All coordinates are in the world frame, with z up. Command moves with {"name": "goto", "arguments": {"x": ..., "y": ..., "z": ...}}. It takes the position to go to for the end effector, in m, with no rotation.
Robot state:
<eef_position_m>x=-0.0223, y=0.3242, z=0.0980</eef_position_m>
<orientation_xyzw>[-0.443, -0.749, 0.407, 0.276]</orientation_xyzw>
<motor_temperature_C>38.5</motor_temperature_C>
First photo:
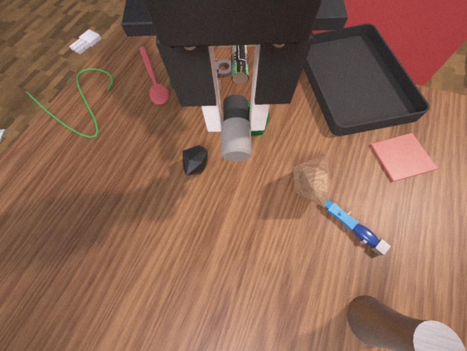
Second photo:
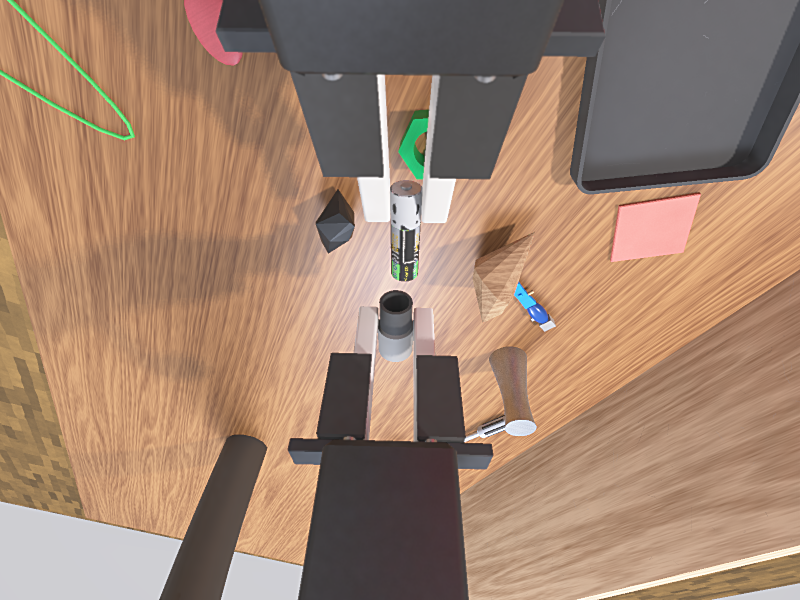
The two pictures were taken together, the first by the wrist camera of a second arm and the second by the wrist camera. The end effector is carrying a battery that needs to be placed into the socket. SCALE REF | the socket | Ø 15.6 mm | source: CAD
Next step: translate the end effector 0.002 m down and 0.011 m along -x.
{"name": "goto", "arguments": {"x": -0.0333, "y": 0.3242, "z": 0.0960}}
